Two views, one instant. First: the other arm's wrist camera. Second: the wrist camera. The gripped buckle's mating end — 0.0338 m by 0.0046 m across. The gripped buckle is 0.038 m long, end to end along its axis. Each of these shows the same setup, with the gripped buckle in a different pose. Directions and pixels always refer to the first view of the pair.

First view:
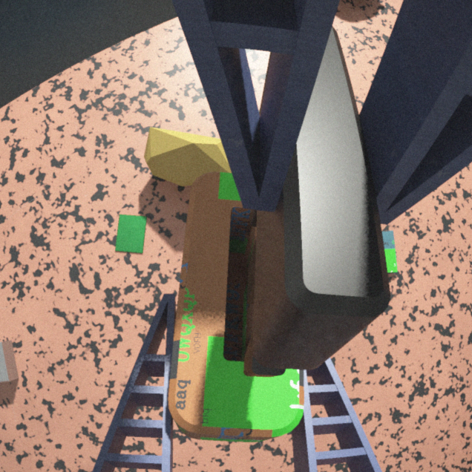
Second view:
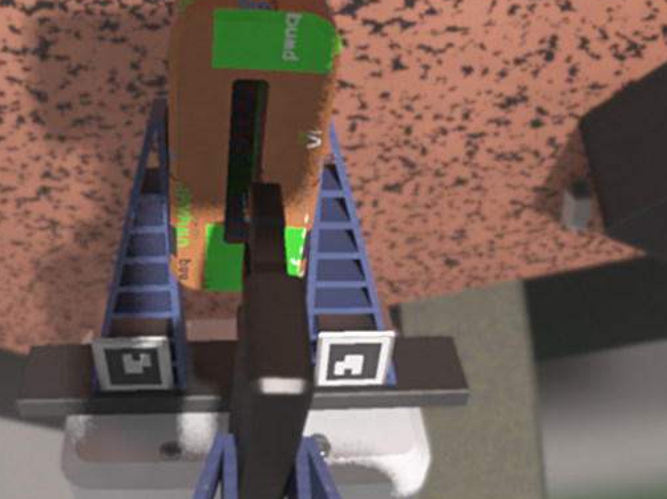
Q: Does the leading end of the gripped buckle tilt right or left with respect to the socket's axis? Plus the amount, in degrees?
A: 0°
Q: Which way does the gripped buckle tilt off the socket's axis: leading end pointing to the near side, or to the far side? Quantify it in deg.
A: 0°
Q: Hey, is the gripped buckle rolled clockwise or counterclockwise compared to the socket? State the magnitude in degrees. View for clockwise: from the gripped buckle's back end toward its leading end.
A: 1° clockwise
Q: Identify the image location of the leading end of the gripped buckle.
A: (261, 287)
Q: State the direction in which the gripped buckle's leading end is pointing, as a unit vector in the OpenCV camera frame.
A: [-0.08, 0.45, 0.89]

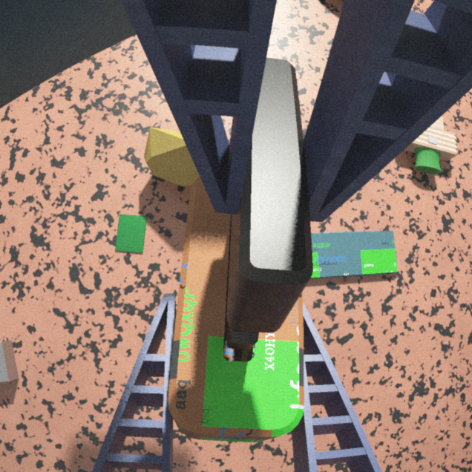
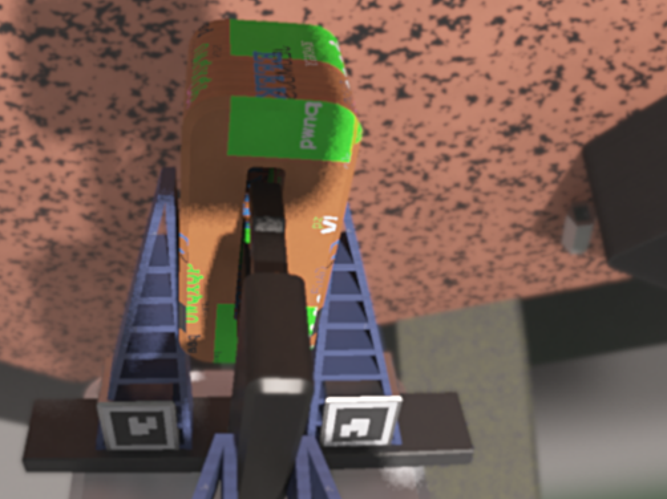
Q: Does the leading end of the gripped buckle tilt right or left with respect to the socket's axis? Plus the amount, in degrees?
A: 0°
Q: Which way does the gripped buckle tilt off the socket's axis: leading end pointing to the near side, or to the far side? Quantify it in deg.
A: 0°
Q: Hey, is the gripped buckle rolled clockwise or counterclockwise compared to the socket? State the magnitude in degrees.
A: 0°
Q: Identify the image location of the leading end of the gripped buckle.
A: (241, 275)
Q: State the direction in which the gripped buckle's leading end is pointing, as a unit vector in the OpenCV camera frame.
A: [-0.08, 0.45, 0.89]
